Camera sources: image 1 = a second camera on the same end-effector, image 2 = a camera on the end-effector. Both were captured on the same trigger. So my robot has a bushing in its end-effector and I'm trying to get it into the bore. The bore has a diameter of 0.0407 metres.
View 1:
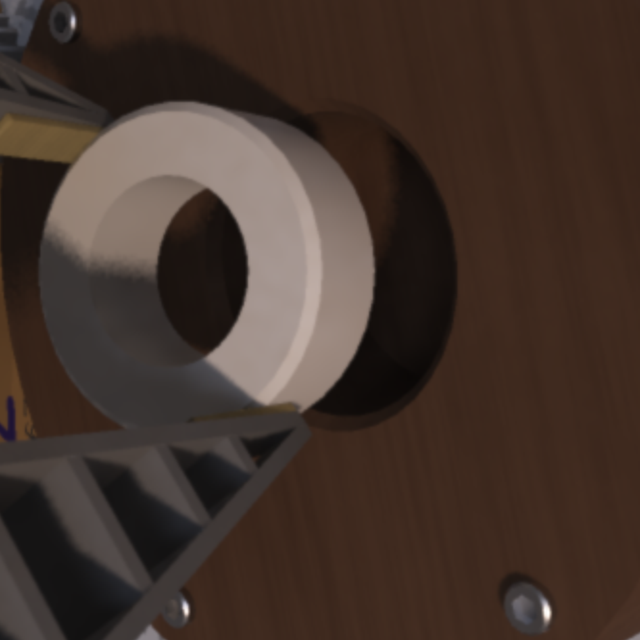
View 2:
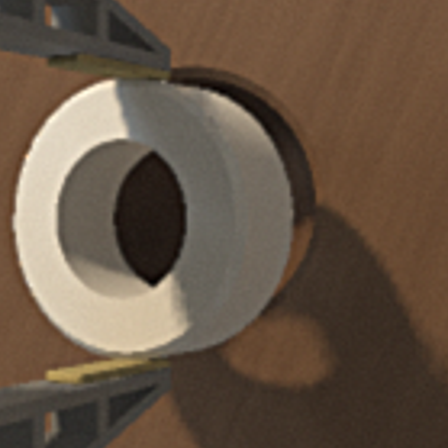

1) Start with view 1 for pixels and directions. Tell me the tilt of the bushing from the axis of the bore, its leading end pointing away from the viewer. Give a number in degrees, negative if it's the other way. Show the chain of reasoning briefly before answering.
If it were straight, the bushing would be seen about 46° from end-on
It's seen about 31° from end-on
Its back end leans 46 - 31 = 15° toward the viewer, so its leading end points away from the viewer
So: 15
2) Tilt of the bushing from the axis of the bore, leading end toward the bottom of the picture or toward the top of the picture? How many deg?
Down, 4 deg
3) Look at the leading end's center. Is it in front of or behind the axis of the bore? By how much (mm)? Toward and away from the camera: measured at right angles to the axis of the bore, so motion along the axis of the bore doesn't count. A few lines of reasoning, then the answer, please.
View 1: leading end at (230, 272), bore at (320, 266)
View 2: leading end at (174, 219), bore at (190, 201)
Let g be the gap along the axis, d the offset away from view 1's camera, and s the offset downward in view 1
s ≈ -0.9 mm
In view 1 it looks 11.3 mm out along the axis: 0.67 g + 0.74 d = 11.3
In view 2 it looks 2.9 mm out along the axis: 0.29 g - 0.74 d - 0.61 s = 2.9
Solving: g = 14.2 mm, d = 2.4 mm
So: Behind, 2.4 mm
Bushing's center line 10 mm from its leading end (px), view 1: (186, 271)
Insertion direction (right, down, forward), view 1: [0.71, -0.10, 0.70]
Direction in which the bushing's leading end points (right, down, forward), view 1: [0.52, 0.00, 0.85]
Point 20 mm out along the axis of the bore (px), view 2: (152, 208)
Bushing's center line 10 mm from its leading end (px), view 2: (137, 219)
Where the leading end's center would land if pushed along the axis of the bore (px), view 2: (200, 213)
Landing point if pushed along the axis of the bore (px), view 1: (307, 261)
